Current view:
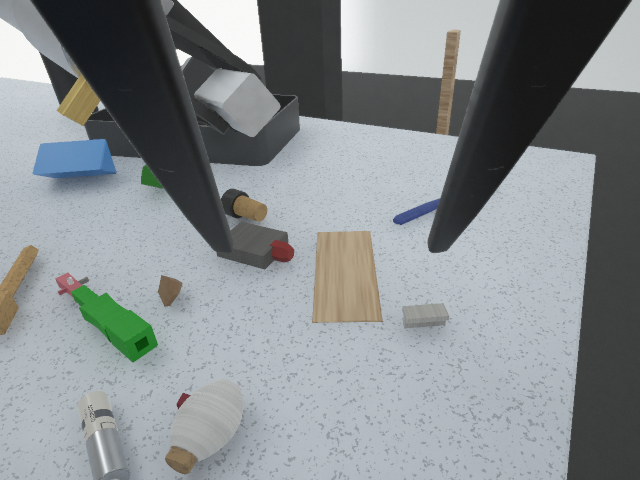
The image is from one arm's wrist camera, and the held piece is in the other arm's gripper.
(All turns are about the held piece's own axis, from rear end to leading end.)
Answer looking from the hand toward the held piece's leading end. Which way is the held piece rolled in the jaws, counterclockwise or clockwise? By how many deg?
8° counterclockwise
